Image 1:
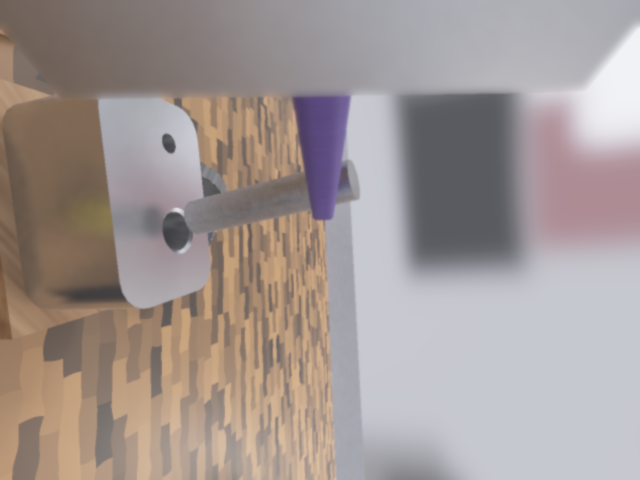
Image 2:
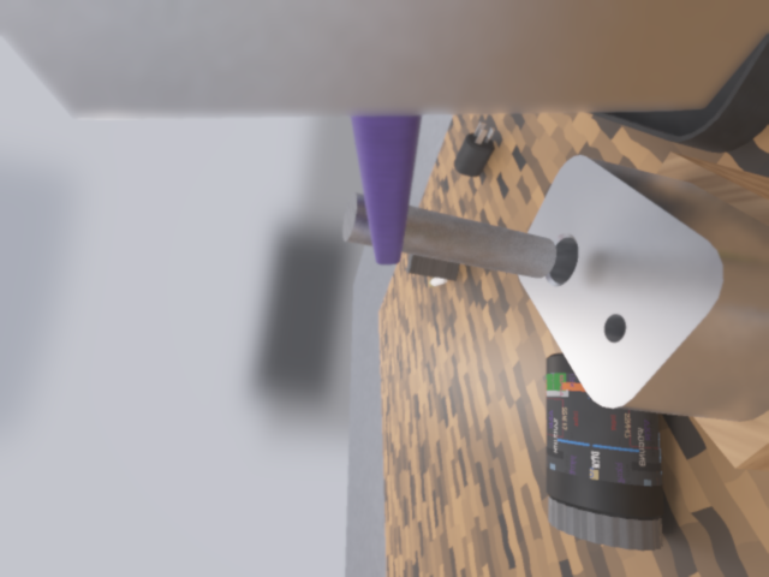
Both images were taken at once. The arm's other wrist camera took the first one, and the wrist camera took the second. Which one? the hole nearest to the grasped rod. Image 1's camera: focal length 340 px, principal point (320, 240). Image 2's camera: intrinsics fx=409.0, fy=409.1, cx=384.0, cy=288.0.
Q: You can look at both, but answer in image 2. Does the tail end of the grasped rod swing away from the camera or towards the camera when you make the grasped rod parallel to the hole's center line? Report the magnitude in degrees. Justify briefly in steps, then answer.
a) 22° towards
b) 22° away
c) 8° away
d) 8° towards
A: If it were straight, the grasped rod would be seen about 59° from end-on
It's seen about 51° from end-on
Its tail end leans 59 - 51 = 8° towards the camera, so its tip points away from the camera
Answer: c
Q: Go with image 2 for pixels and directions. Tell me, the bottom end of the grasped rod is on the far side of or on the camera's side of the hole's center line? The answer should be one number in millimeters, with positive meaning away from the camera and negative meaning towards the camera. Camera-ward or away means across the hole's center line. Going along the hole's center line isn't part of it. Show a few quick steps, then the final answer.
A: Image 2: tip at (541, 258), hole at (560, 259)
Image 1: tip at (196, 217), hole at (178, 230)
Let g be the gap along the axis, d the offset away from image 2's camera, and s the offset downward in image 2
s ≈ 0.6 mm
In image 2 it looks 6.2 mm out along the axis: 0.83 g + 0.56 d = 6.2
In image 1 it looks -4.9 mm across the axis (down is positive): 0.9 d - 0.43 s = -4.9
Solving: g = 10.9 mm, d = -5.2 mm
Answer: -5.2
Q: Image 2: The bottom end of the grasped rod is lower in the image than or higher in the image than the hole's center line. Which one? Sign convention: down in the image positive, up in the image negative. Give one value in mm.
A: 0.6
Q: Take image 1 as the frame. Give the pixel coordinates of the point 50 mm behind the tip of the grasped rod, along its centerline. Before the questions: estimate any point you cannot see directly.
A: (302, 192)
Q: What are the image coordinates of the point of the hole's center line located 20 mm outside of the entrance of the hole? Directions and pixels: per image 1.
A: (218, 227)
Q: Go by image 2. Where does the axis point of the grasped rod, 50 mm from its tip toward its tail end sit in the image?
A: (412, 230)
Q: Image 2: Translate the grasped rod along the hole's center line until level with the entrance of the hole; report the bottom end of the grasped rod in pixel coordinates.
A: (568, 263)
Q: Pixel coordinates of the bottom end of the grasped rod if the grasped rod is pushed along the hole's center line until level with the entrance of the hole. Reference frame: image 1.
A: (174, 219)
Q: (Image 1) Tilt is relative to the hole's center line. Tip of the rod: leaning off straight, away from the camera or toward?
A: Away
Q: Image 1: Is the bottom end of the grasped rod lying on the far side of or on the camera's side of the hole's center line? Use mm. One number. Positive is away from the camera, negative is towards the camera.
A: -1.5
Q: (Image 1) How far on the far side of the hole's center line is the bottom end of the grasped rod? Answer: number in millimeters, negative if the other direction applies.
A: -1.5
